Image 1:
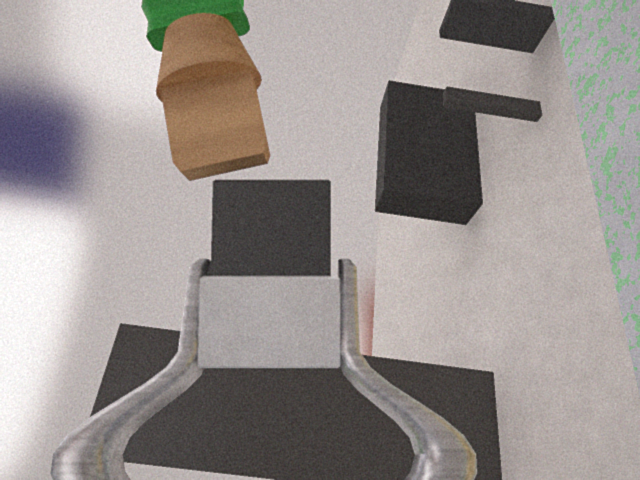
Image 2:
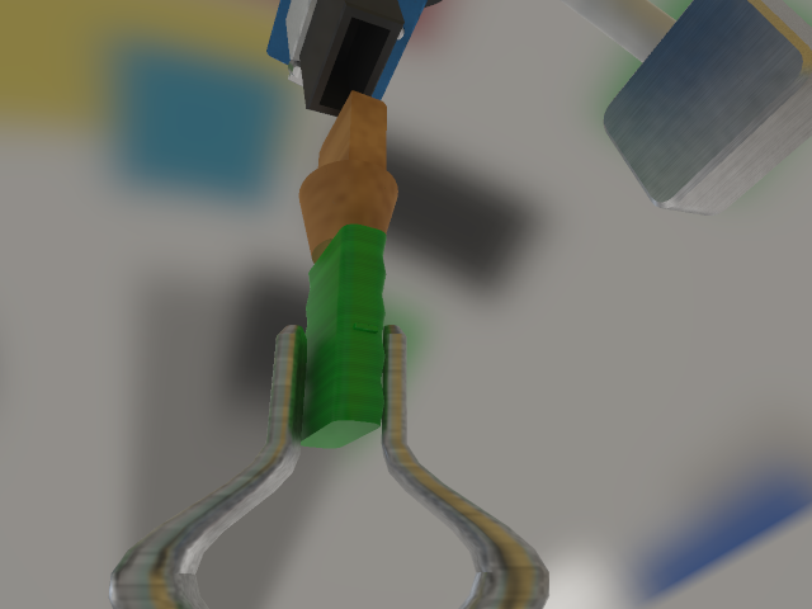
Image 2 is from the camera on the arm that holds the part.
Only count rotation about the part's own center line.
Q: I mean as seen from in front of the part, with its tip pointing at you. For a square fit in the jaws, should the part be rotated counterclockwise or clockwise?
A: clockwise

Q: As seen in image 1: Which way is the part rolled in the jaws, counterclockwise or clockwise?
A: counterclockwise

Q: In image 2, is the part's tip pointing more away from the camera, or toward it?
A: away
